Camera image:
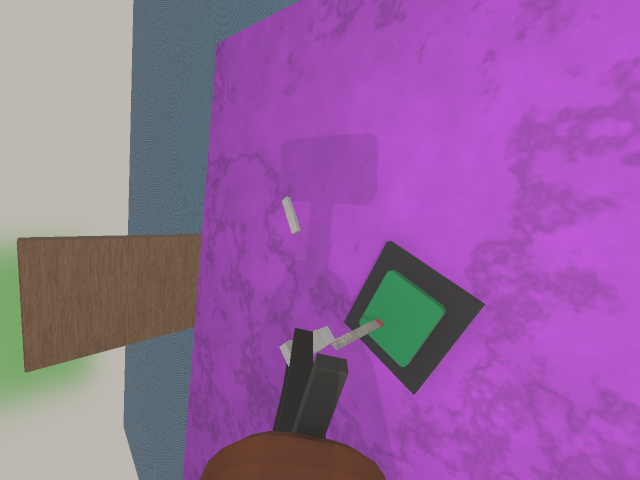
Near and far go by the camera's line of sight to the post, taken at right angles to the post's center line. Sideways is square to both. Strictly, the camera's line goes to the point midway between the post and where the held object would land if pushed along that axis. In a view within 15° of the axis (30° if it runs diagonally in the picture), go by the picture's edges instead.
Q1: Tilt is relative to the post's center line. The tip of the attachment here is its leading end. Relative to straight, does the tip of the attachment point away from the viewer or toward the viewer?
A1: away
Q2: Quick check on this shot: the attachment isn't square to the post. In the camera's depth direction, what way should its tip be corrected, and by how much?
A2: Toward the camera, 15°
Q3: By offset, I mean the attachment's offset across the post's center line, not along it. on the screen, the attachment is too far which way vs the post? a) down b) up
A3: b
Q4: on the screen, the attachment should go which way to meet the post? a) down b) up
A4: a
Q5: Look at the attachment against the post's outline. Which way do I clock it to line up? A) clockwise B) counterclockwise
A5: B
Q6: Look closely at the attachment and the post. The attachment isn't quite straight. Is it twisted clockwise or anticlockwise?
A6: clockwise
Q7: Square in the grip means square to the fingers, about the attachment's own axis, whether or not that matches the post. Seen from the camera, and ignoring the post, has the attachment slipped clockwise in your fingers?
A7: Yes
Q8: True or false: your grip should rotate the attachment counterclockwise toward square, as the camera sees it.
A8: True
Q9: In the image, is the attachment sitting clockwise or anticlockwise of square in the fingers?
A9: clockwise
